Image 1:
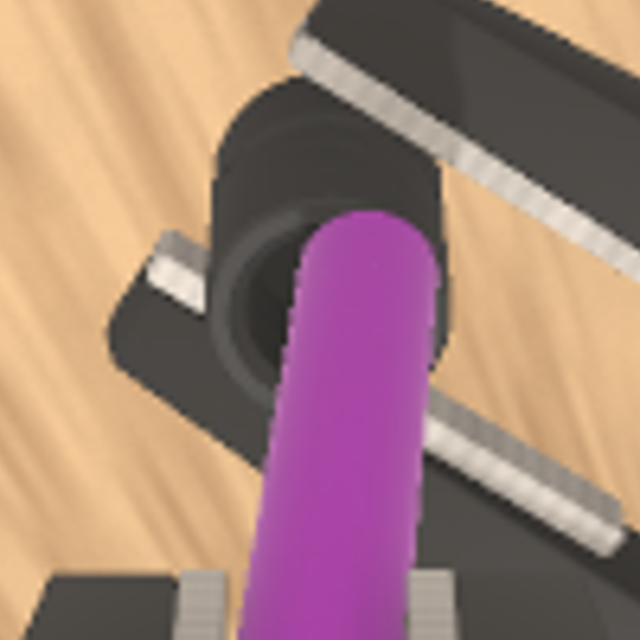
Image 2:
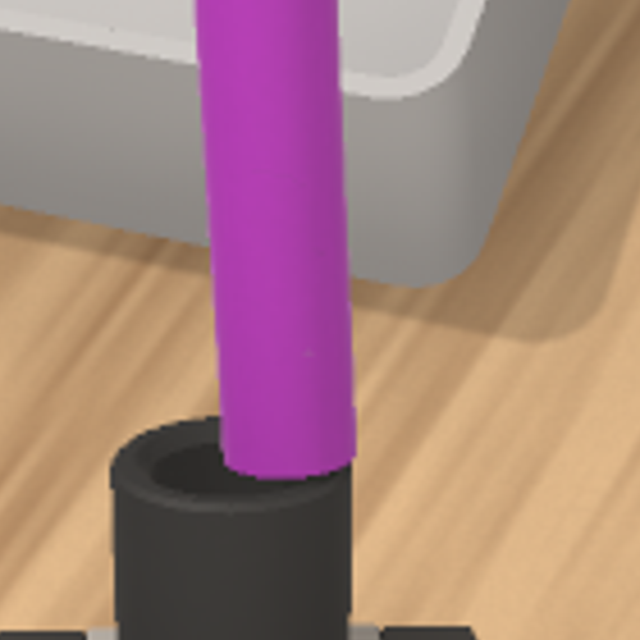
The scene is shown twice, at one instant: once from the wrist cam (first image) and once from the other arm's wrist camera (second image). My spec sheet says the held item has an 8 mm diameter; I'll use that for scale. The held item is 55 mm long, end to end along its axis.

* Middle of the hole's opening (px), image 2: (230, 458)
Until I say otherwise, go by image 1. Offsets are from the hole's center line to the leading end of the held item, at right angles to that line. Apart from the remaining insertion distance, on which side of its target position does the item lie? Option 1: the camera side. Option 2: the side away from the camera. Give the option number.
1
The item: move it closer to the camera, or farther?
Farther
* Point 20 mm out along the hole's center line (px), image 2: (226, 132)
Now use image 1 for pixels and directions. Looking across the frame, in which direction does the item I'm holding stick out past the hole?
To the right.
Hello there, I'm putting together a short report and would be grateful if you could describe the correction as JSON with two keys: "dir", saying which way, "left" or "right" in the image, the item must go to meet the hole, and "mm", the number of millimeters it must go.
{"dir": "left", "mm": 2}
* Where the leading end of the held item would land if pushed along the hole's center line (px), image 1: (368, 272)
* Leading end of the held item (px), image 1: (368, 275)
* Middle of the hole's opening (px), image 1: (327, 315)
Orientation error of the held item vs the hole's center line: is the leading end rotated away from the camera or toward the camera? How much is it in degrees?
1° toward
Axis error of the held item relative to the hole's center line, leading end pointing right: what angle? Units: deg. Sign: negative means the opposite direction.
4
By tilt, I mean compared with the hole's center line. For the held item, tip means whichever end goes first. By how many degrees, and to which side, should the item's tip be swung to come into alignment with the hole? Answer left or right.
4 degrees, left
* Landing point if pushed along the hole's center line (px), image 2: (290, 460)
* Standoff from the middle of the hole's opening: 0 mm
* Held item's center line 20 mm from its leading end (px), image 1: (349, 426)
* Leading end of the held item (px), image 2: (290, 454)
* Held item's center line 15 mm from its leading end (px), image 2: (277, 209)
